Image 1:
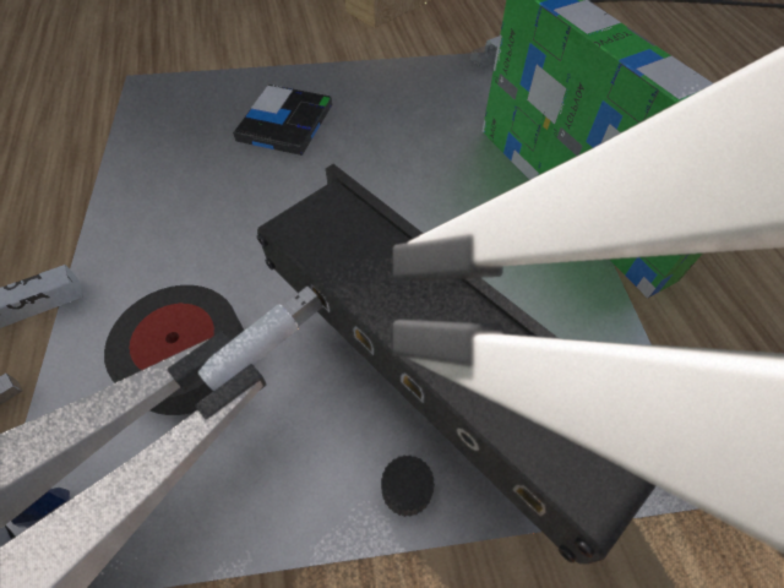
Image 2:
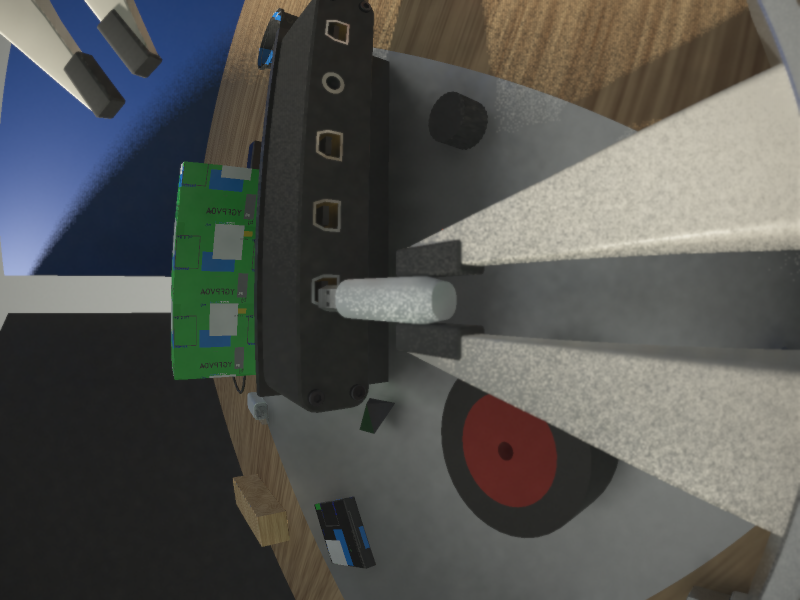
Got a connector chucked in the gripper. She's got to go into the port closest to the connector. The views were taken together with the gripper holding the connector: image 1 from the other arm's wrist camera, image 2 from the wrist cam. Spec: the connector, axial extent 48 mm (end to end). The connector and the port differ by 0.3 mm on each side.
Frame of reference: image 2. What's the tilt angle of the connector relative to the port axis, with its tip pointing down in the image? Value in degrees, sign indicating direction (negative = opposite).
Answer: -1
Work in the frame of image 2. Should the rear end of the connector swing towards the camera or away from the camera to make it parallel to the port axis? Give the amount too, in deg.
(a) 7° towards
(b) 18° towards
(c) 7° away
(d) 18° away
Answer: a
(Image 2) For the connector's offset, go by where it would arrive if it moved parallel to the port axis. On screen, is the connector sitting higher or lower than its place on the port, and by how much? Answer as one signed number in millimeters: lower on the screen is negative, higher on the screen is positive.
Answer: -2.3 mm
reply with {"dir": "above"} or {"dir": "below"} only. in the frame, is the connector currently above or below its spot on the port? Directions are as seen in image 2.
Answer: {"dir": "below"}
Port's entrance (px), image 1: [319, 297]
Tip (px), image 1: [314, 295]
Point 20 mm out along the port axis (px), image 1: [275, 329]
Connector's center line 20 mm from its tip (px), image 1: [271, 329]
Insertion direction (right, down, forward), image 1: [0.72, -0.58, 0.39]
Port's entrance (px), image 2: [325, 291]
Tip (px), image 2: [328, 298]
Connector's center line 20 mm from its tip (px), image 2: [366, 299]
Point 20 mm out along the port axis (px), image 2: [357, 289]
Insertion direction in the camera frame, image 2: [-0.59, 0.00, 0.81]
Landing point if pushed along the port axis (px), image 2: [327, 298]
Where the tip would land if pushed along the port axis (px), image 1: [315, 294]
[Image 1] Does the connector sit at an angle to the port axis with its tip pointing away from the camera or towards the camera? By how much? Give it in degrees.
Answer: 6° towards
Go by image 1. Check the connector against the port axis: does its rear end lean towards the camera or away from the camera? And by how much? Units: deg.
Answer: 6° away
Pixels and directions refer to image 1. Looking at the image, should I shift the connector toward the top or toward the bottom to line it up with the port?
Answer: Shift it toward the bottom of the image.
